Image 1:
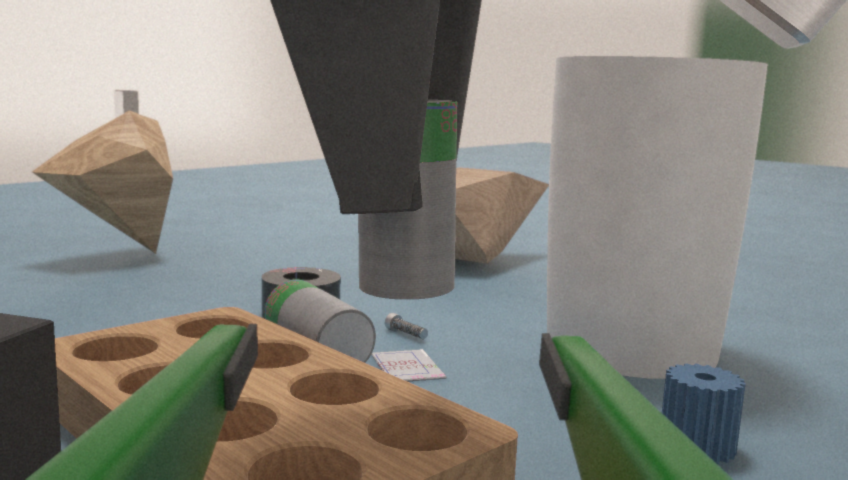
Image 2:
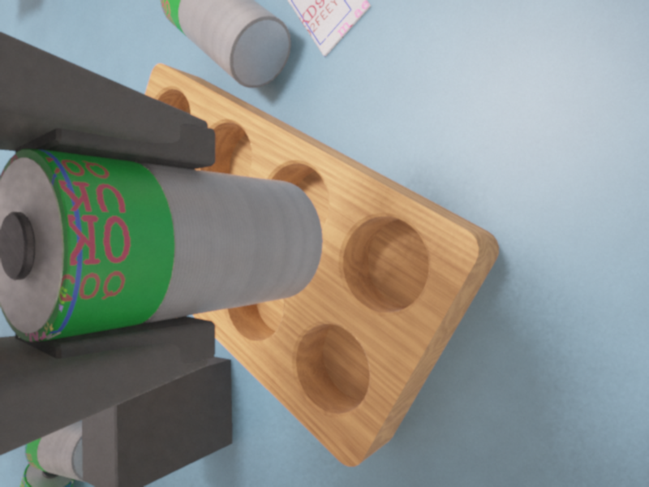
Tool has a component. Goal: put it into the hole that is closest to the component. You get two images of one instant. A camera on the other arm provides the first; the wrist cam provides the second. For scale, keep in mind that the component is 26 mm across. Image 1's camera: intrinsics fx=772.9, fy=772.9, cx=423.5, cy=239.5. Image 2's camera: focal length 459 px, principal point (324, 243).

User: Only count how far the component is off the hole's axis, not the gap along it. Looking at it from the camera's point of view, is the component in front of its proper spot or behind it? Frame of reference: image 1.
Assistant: behind
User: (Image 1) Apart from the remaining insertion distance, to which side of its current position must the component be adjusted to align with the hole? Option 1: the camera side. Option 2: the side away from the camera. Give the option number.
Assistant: 1
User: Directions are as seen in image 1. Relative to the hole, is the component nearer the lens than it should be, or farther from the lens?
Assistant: Farther
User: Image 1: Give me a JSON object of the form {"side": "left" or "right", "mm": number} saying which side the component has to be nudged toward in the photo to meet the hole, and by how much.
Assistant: {"side": "right", "mm": 4.3}
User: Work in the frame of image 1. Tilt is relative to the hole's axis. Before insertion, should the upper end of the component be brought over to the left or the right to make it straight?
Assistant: right
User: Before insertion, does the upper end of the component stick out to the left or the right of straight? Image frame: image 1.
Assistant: left
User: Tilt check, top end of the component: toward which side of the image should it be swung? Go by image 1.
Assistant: Right
